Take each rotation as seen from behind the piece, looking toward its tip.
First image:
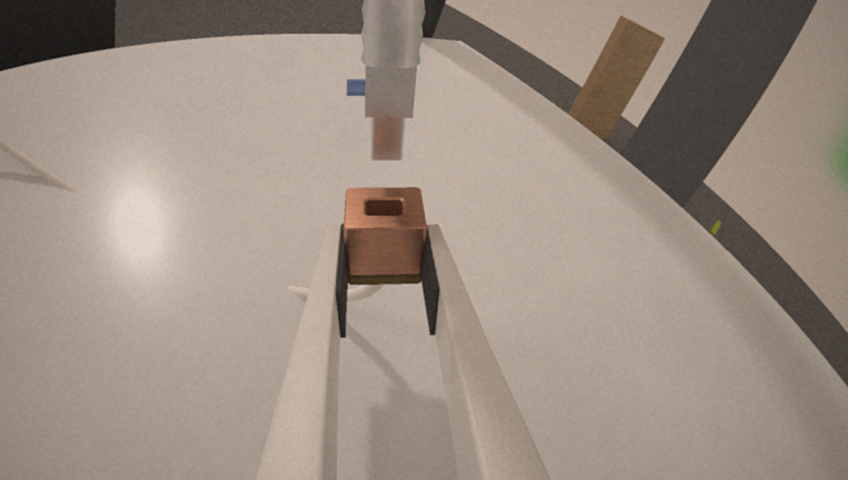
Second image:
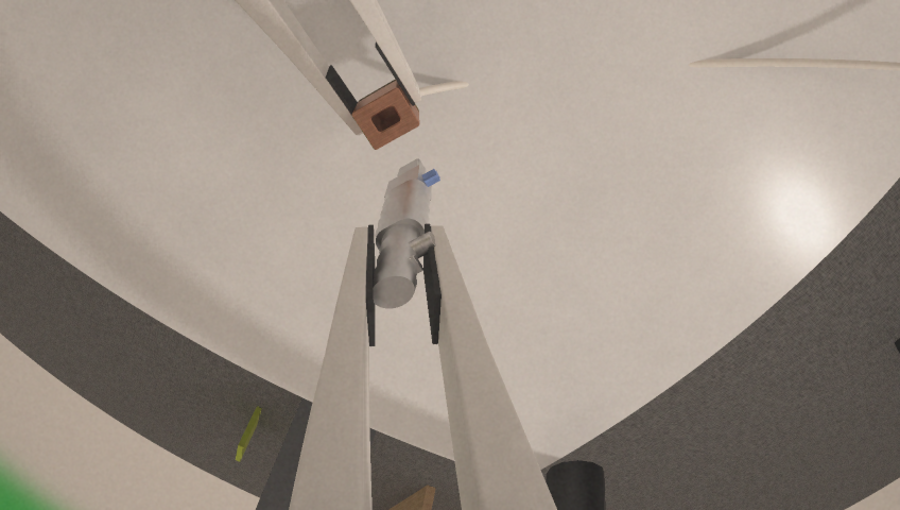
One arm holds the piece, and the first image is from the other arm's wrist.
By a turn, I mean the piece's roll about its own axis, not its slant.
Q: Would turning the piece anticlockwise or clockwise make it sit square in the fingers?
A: Clockwise
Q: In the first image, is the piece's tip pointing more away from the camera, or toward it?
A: Away
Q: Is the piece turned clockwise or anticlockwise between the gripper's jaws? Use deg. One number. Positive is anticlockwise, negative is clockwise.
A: 31
